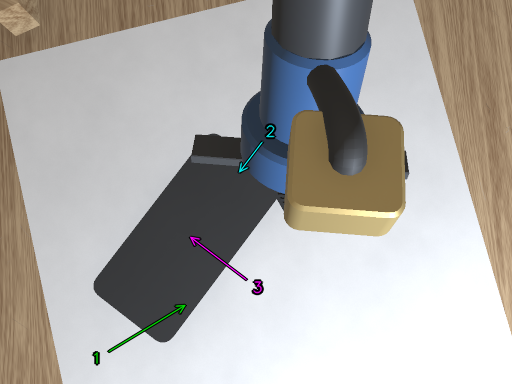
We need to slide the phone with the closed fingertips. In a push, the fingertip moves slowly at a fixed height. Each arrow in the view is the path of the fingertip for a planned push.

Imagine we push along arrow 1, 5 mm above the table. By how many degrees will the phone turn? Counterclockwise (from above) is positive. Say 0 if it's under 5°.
17

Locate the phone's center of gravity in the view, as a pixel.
(189, 236)
